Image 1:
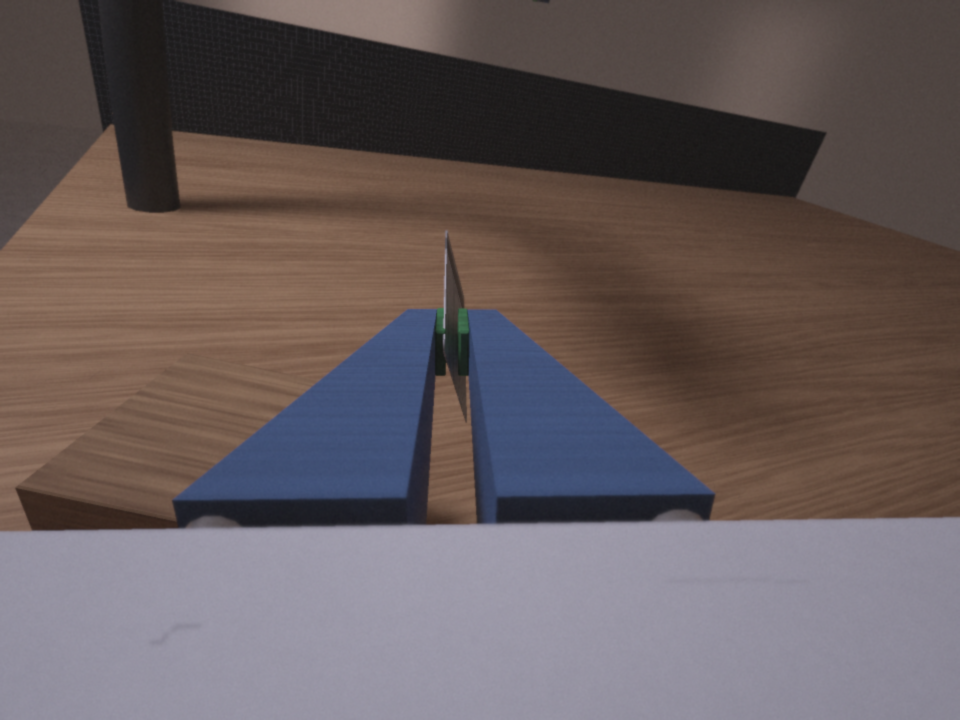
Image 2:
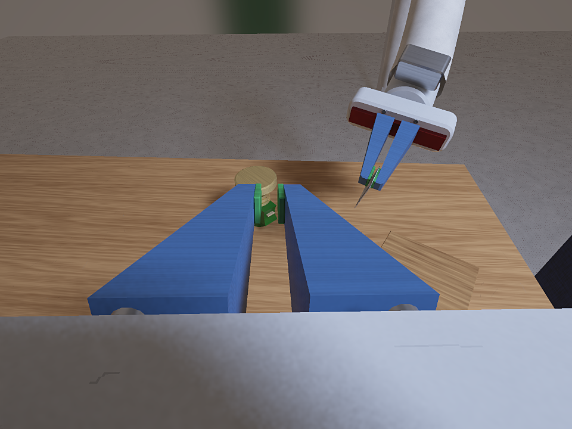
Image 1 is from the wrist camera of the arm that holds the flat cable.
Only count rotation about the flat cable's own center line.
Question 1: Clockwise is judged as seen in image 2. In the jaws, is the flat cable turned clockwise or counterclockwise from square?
Clockwise
